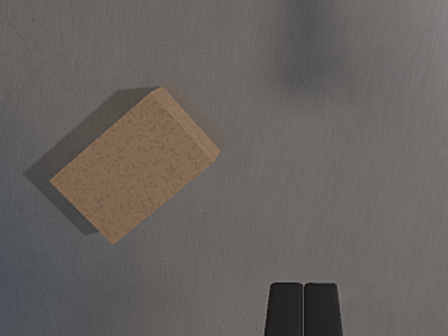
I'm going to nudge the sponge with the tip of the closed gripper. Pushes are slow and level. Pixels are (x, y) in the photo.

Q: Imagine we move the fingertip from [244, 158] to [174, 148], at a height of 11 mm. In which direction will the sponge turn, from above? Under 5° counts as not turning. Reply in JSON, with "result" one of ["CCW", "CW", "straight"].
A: {"result": "CCW"}
